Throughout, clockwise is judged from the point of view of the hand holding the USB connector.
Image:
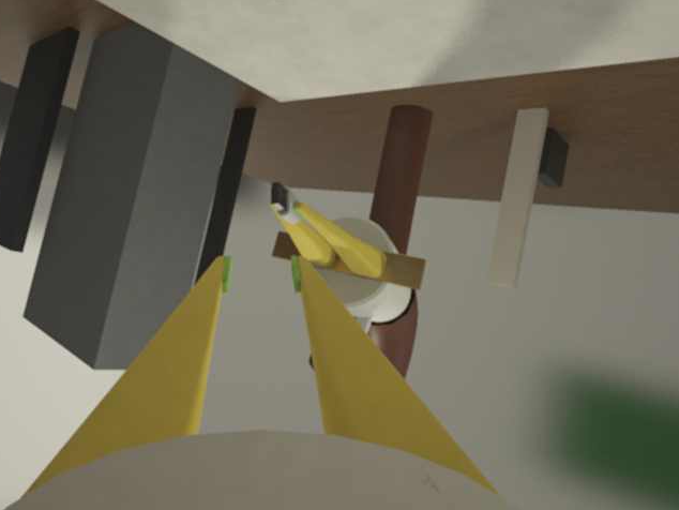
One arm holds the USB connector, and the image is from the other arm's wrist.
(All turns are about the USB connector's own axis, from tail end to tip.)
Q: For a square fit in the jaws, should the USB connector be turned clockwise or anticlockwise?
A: anticlockwise
